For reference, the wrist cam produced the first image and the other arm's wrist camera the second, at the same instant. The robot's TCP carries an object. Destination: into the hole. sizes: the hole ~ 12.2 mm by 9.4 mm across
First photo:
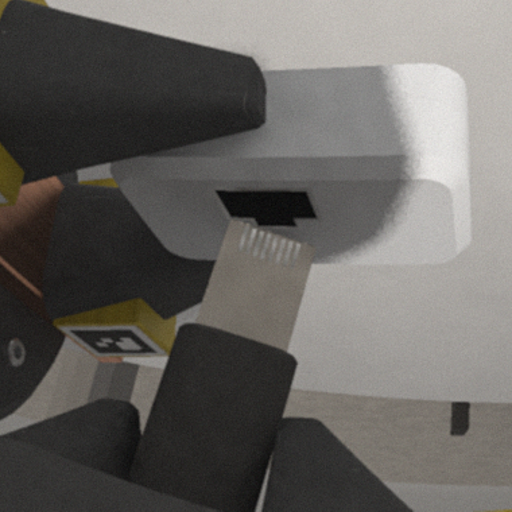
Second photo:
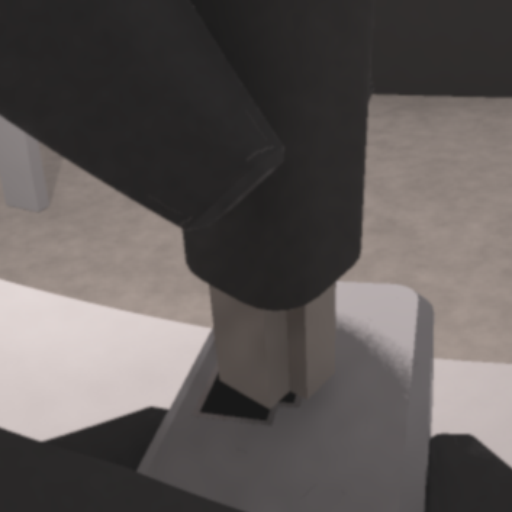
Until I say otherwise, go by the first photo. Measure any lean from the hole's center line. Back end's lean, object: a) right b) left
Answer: b

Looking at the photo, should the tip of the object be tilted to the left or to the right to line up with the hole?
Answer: To the left.

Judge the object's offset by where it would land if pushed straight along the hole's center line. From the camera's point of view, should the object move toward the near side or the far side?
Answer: Toward the near side.

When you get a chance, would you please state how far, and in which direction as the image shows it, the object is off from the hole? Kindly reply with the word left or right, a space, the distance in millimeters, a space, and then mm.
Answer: right 1 mm

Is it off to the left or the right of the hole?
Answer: right

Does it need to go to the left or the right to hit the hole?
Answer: left

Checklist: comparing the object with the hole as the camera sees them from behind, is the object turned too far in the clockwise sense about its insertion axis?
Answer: Yes

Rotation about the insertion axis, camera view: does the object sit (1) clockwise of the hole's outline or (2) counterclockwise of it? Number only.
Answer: 1

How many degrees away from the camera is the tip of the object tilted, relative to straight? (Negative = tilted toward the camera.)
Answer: -7.0°

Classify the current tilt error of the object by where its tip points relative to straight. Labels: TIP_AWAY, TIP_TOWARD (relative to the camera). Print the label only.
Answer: TIP_TOWARD

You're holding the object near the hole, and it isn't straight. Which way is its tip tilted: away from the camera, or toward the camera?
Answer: toward
